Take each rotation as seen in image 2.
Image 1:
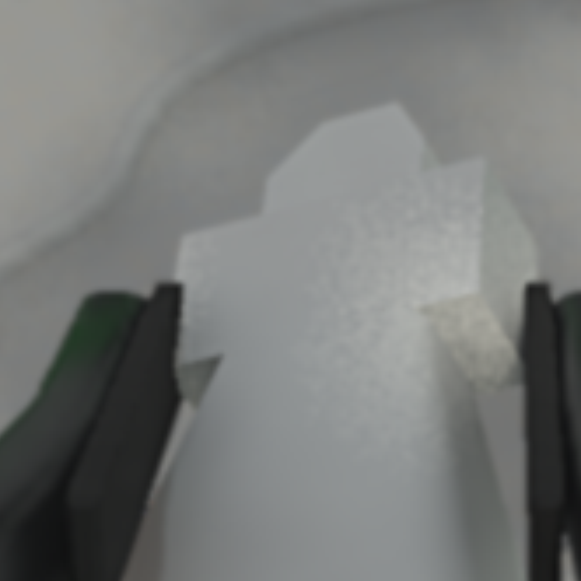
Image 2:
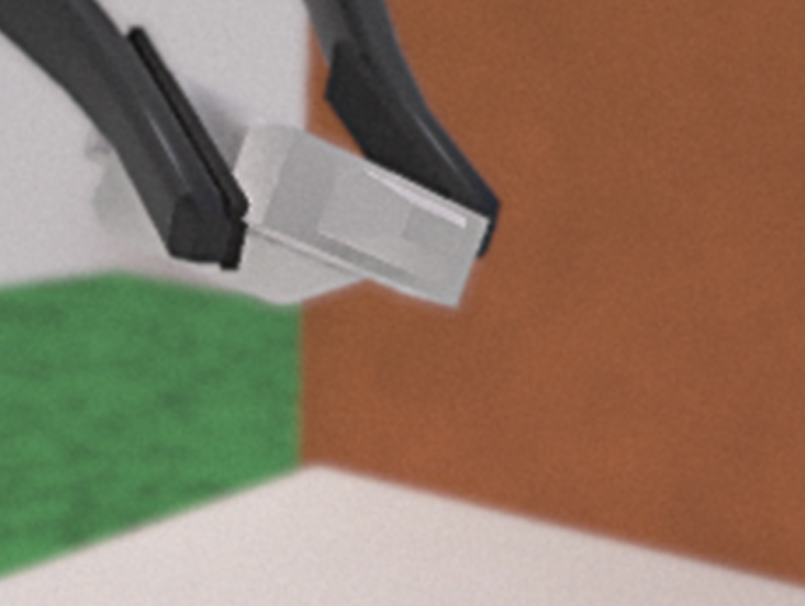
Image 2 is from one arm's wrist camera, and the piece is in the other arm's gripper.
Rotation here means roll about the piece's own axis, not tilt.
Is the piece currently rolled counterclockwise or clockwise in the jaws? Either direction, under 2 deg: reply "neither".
Clockwise
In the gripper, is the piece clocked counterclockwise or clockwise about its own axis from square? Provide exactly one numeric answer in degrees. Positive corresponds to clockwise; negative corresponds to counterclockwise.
22.0
